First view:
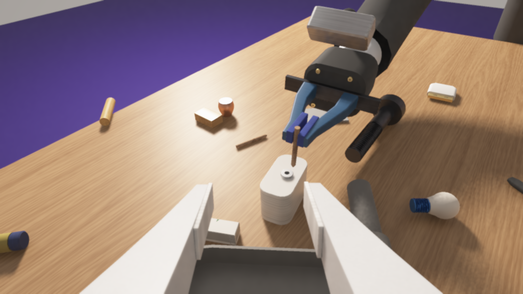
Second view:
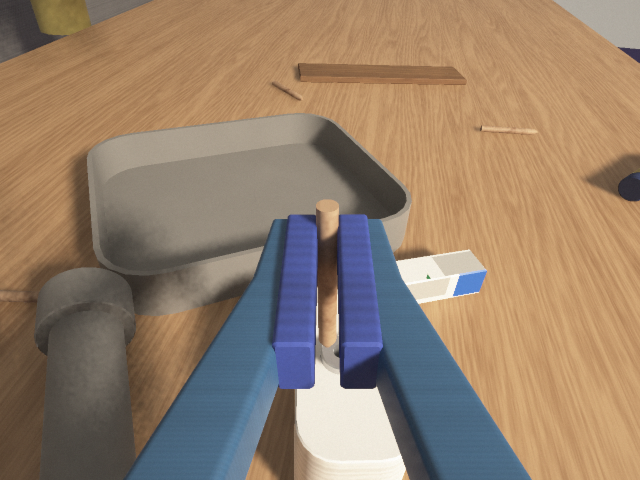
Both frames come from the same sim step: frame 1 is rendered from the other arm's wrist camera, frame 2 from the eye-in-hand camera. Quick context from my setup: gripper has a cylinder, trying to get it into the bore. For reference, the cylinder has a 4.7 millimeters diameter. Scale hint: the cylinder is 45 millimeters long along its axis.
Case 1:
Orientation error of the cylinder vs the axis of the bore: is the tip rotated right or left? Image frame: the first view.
Left

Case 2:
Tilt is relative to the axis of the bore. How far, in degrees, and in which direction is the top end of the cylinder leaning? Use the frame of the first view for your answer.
3° to the right

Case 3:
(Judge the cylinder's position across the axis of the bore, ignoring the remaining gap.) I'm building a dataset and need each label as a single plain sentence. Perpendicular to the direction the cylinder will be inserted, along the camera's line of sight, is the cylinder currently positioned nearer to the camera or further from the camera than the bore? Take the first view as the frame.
It is positioned further from the camera.

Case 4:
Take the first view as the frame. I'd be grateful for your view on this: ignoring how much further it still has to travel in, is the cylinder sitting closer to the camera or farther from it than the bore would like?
farther

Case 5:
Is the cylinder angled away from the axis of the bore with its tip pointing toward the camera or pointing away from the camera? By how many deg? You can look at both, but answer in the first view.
Away, 1 deg

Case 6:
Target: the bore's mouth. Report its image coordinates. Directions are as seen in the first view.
(286, 172)

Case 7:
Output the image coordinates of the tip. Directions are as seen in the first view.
(293, 166)

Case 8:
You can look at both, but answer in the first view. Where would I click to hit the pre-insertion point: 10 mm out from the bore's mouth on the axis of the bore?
(287, 164)

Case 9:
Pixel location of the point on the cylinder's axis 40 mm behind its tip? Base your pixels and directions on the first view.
(296, 132)

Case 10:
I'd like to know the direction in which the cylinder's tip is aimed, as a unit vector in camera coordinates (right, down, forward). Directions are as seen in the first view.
[-0.02, 0.78, 0.63]

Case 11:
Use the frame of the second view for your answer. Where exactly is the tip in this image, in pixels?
(327, 345)

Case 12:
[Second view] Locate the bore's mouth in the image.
(341, 351)

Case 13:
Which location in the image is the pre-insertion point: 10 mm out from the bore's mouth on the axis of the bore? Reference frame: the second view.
(344, 327)

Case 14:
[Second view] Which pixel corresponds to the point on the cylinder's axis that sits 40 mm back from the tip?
(327, 224)

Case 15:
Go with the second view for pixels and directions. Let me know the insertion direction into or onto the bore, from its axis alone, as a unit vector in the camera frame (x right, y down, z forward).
[-0.06, 0.77, 0.63]

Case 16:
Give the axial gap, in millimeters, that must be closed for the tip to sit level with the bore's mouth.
6.8 mm

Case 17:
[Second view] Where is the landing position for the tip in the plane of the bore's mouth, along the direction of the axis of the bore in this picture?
(326, 360)

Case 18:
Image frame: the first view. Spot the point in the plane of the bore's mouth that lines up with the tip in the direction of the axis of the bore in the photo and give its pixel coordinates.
(292, 172)

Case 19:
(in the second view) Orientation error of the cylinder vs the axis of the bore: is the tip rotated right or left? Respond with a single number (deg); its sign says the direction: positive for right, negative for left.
3

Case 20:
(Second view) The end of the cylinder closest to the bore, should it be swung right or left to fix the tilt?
It should be swung left.
